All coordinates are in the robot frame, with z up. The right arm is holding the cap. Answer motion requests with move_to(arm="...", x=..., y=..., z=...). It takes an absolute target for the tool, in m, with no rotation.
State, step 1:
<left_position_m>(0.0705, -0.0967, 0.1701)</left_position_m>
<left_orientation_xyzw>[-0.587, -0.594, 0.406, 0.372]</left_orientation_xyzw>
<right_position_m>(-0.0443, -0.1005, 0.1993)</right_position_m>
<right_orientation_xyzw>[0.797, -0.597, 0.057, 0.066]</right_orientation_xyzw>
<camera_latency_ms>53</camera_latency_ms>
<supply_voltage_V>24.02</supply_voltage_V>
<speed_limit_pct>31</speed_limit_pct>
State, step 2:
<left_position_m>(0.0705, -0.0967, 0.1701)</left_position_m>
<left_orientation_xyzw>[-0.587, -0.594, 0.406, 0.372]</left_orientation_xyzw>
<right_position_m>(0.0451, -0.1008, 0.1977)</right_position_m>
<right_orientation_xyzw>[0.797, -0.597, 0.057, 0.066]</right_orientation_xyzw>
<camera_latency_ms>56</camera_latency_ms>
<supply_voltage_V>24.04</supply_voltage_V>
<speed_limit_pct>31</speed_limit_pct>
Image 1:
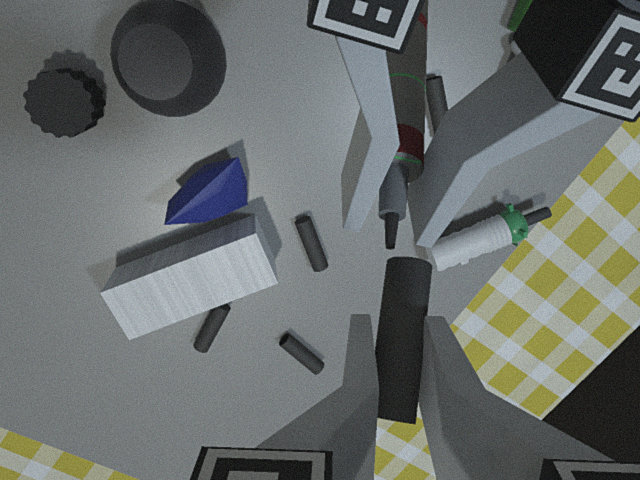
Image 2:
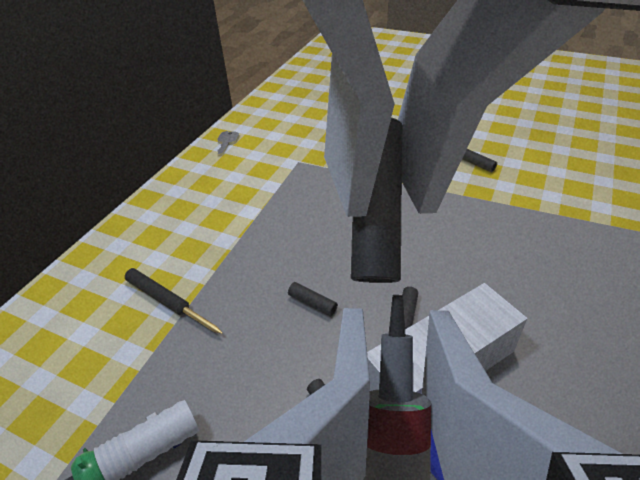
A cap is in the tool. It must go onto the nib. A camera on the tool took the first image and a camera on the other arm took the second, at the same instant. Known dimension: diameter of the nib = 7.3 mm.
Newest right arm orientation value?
[0.797, -0.597, 0.057, 0.066]

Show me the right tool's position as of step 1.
(-0.0443, -0.1005, 0.1993)

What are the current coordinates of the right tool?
(0.0451, -0.1008, 0.1977)
